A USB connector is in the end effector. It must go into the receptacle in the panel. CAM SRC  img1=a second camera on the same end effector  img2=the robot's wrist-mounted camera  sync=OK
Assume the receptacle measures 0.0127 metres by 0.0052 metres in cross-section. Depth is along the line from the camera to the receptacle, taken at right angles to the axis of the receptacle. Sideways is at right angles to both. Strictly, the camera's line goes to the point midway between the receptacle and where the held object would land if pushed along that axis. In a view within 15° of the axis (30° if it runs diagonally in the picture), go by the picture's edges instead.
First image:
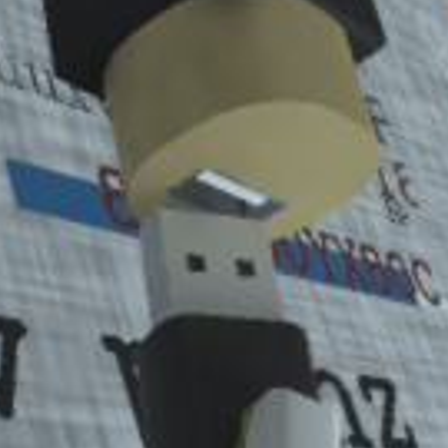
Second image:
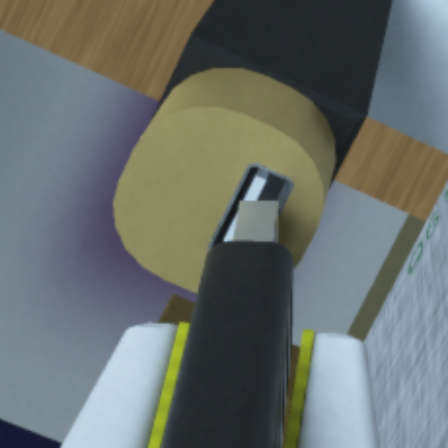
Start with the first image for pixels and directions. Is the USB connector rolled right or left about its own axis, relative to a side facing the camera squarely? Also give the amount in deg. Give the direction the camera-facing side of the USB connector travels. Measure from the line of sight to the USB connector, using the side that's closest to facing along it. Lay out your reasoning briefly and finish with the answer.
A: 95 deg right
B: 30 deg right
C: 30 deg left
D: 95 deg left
Across its tip, its midline runs from (146, 216) to (256, 230)
Square to the camera, that would run from (141, 232) to (263, 214)
So it's rolled about 30° right
Answer: B
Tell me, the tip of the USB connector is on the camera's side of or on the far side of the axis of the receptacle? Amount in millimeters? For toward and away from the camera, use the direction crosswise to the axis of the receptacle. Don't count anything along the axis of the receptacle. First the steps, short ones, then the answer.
The first image: tip at (202, 223), receptacle at (227, 199)
The second image: tip at (259, 244), receptacle at (250, 216)
Let g be the gap along the axis, d the offset away from the first image's camera, and s the offset to the right in the first image
s ≈ -2.9 mm
In the first image it looks 1.6 mm out along the axis: 0.86 g + 0.51 d + 0.01 s = 1.6
In the second image it looks 2.7 mm out along the axis: 0.47 g - 0.69 d - 0.56 s = 2.7
Solving: g = 2.0 mm, d = -0.2 mm
Answer: Camera's side, 0.2 mm
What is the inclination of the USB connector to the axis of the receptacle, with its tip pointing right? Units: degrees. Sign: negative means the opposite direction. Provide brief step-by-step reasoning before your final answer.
Tip at (202, 223)
20 mm back along its center line: (233, 417)
If it were straight, that would be at (249, 410)
The difference has a component of 17.6 px left
At about 10.98 px/mm, that's 17.6 / 10.98 = 1.6 mm
Its tail end leans asin(1.6 / 20) = 5° that way, so its tip points right
Answer: 5
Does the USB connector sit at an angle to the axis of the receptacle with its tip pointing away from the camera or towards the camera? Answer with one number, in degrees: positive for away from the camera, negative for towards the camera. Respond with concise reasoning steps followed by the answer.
Tip at (202, 223)
20 mm back along its center line: (233, 417)
If it were straight, that would be at (249, 410)
The difference has a component of 3.3 px away from the camera
At about 4.22 px/mm, that's 3.3 / 4.22 = 0.8 mm
Its tail end leans asin(0.8 / 20) = 2° that way, so its tip points towards the camera
Answer: -2
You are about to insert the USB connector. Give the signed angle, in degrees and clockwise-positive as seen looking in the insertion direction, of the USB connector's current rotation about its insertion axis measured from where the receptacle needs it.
-23°
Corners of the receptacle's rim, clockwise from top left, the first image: (165, 193), (205, 167), (286, 205), (247, 229)
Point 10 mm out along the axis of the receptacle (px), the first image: (250, 288)
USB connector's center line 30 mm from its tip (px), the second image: (232, 402)
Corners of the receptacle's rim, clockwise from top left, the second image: (252, 164), (292, 182), (249, 267), (209, 250)
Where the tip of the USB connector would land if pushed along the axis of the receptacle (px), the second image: (261, 236)
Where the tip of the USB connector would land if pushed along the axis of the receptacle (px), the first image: (198, 205)
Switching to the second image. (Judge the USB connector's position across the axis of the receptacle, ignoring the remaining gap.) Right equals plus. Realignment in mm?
-2.1 mm
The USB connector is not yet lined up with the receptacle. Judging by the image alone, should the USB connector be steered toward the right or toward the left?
Toward the left
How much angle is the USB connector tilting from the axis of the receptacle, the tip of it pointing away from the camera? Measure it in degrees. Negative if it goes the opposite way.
-1
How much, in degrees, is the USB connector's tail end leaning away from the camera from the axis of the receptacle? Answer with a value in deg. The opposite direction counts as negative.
1
